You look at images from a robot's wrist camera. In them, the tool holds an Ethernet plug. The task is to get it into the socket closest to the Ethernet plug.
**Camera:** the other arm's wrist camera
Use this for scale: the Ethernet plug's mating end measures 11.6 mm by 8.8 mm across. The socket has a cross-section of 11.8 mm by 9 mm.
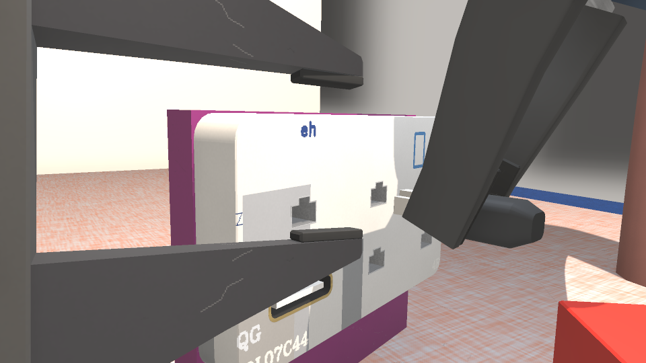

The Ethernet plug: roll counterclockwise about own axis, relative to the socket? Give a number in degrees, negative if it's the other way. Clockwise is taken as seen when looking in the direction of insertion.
-2
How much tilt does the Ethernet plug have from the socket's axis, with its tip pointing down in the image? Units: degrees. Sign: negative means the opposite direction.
-1
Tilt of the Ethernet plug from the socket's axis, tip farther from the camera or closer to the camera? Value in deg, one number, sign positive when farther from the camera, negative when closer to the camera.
6
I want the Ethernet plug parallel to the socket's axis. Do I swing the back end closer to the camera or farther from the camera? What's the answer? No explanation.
Farther
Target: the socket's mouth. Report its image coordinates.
x=378, y=196
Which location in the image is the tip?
x=402, y=203
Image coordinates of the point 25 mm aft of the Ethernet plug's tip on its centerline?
x=462, y=213
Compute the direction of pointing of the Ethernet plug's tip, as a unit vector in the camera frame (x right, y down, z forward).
[-0.72, -0.11, 0.68]
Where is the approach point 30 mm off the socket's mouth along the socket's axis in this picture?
x=450, y=205
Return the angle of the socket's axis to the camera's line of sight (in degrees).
60
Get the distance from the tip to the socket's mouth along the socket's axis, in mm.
12
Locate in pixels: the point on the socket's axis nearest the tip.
x=404, y=199
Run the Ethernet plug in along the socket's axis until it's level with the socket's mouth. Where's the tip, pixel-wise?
x=376, y=199
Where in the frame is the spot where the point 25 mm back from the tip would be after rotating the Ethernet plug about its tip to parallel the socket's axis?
x=465, y=212
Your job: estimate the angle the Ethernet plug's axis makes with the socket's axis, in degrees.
6
